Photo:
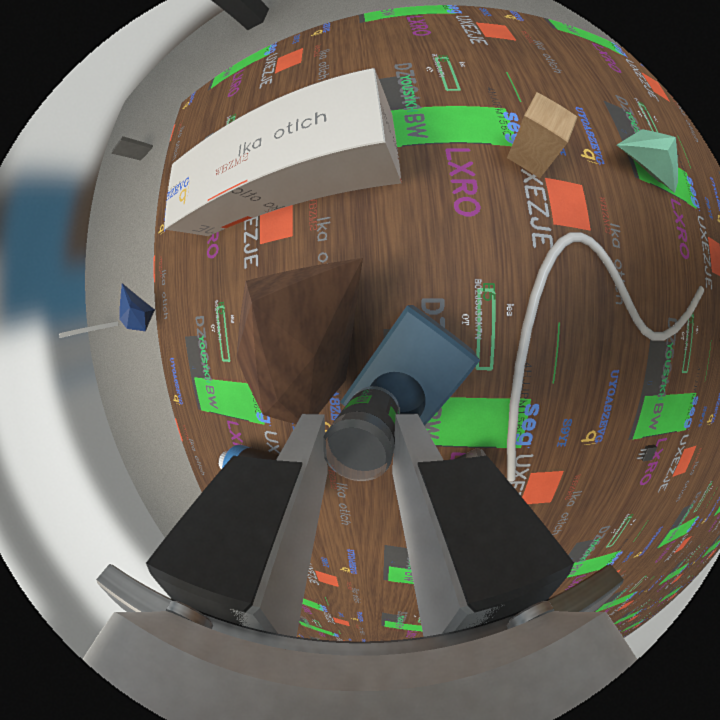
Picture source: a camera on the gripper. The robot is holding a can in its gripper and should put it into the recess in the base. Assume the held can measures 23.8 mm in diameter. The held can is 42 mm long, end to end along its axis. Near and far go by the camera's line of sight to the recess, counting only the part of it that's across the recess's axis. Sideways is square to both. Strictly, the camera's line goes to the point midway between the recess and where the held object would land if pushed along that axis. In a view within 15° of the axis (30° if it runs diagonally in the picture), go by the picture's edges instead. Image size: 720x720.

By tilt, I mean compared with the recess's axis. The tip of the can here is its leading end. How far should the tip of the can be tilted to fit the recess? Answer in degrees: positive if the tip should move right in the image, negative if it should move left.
+3.8°
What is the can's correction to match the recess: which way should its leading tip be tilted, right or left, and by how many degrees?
Right, 3.8 degrees
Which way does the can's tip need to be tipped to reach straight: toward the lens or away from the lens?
Toward the lens, by 5.5°.
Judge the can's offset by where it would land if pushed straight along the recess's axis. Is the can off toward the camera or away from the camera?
away from the camera
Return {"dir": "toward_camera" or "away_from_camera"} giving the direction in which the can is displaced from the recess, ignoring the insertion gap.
{"dir": "away_from_camera"}
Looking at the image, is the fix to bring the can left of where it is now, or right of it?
The fix is to bring it right.
